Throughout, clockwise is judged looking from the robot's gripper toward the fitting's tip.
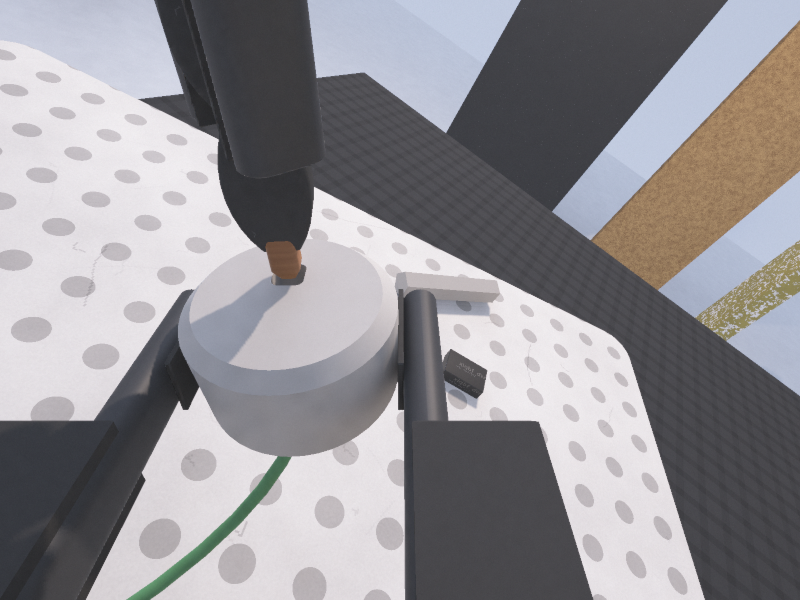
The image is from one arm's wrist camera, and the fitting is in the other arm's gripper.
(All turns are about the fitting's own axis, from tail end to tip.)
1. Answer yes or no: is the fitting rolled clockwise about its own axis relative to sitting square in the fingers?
Yes
